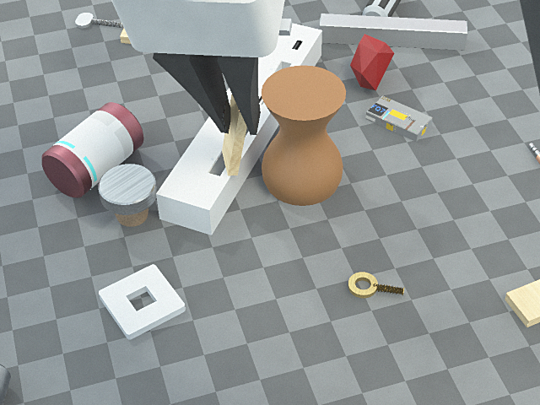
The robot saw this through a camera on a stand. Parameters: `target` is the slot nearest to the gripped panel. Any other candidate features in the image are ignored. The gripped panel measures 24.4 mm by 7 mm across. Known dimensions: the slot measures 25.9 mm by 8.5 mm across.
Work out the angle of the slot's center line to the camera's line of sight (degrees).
45.8°
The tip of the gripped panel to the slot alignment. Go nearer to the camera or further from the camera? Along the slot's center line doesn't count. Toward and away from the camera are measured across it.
Further
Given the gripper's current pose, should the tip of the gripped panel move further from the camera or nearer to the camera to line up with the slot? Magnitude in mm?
Further, 3 mm
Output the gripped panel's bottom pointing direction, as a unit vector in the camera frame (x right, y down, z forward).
[-0.16, 0.66, 0.74]
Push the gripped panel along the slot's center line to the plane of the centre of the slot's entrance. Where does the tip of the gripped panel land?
(229, 164)
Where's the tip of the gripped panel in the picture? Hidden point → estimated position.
(229, 162)
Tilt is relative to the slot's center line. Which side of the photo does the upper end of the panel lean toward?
The right.
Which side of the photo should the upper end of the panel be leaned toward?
The left.
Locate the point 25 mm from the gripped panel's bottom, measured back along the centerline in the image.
(234, 137)
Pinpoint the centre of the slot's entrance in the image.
(222, 161)
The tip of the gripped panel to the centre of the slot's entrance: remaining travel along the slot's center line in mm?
1 mm
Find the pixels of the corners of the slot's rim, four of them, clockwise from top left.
(224, 148), (235, 151), (219, 175), (208, 172)
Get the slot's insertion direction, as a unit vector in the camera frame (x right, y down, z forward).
[0.01, 0.69, 0.73]
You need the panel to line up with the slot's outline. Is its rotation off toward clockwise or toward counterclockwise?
It's off toward counterclockwise.
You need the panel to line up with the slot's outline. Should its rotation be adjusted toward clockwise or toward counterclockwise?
It should be adjusted toward clockwise.
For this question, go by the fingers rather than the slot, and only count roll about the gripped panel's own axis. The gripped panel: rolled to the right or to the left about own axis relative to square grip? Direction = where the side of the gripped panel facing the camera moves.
Right
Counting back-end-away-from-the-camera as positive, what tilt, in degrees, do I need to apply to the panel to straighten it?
2.2 degrees
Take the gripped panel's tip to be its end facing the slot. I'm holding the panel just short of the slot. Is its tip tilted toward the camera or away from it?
Away from the camera.
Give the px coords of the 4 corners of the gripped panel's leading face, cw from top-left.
(221, 150), (231, 150), (237, 175), (227, 176)
